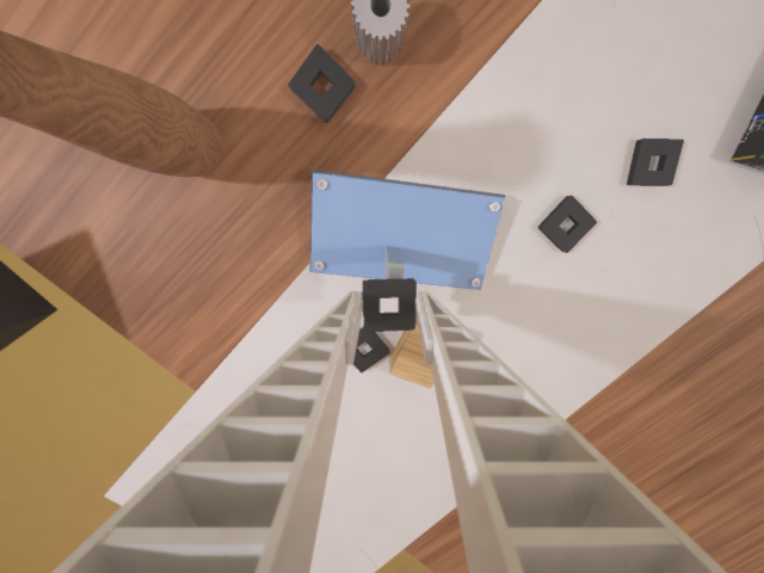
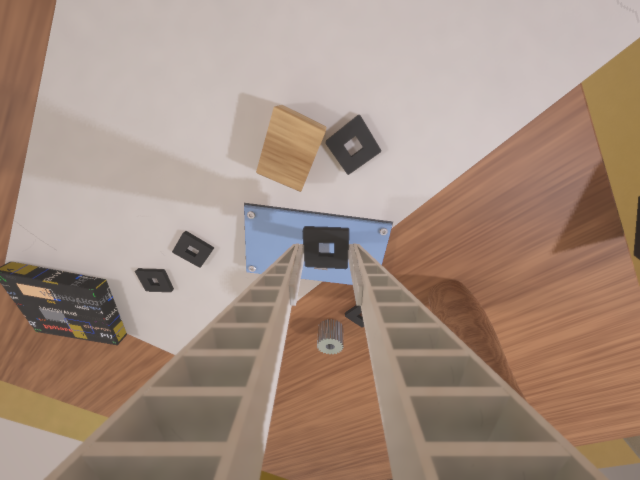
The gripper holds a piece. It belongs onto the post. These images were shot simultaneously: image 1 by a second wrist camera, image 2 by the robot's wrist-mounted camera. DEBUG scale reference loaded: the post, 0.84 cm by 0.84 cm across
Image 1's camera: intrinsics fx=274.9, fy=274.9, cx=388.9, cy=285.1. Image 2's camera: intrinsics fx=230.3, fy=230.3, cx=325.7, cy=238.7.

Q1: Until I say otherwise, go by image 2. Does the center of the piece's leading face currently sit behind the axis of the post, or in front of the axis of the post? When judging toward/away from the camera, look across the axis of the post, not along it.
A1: In front
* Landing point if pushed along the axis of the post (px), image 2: (326, 243)

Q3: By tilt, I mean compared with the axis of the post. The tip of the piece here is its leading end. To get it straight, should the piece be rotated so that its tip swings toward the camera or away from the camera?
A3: Away from the camera

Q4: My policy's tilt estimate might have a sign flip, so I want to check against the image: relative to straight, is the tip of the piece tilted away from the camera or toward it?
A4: The tip is tilted toward the camera.
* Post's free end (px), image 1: (395, 272)
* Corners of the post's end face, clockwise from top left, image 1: (390, 266), (401, 268), (400, 278), (389, 277)
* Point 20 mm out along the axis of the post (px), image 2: (319, 285)
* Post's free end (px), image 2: (321, 265)
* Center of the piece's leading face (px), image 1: (388, 303)

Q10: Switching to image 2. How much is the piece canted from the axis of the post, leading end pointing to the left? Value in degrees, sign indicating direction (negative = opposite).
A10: -3
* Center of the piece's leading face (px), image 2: (326, 246)

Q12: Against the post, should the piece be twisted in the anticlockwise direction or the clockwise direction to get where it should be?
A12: clockwise

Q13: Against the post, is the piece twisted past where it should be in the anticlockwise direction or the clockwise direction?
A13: anticlockwise

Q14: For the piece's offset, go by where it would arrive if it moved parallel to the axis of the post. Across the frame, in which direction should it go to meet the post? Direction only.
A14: left

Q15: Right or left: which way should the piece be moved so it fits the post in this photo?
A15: left
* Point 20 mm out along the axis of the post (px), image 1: (397, 288)
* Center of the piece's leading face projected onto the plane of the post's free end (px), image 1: (388, 301)

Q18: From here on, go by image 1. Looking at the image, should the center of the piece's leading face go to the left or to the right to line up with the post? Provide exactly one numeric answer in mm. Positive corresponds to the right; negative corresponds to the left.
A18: 5
